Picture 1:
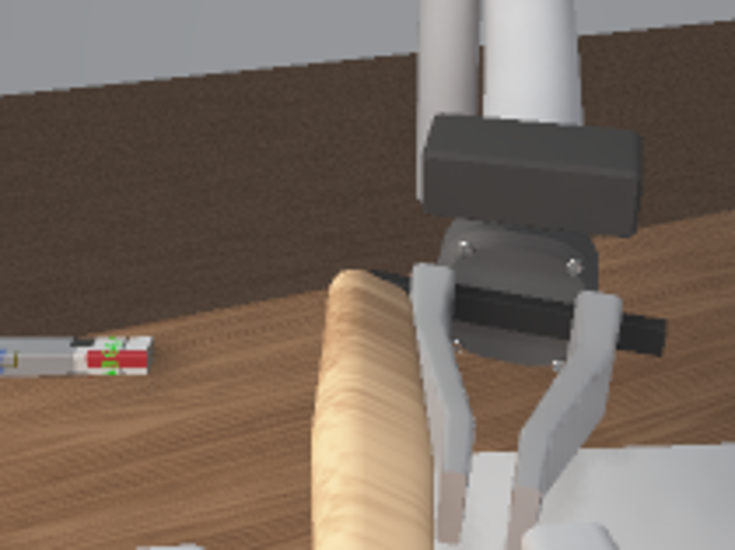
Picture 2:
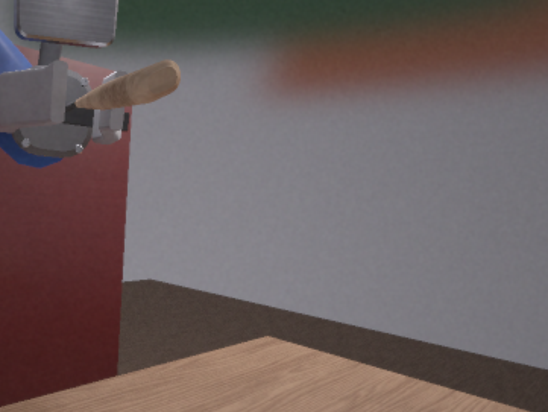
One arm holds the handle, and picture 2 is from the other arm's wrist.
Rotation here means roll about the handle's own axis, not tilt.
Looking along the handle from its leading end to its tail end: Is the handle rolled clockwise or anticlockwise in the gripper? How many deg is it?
29° anticlockwise
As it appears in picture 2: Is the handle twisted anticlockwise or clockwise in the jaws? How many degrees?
29° anticlockwise
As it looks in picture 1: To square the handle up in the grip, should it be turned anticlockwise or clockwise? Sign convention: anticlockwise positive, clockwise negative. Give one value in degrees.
29
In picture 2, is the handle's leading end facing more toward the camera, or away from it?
Toward
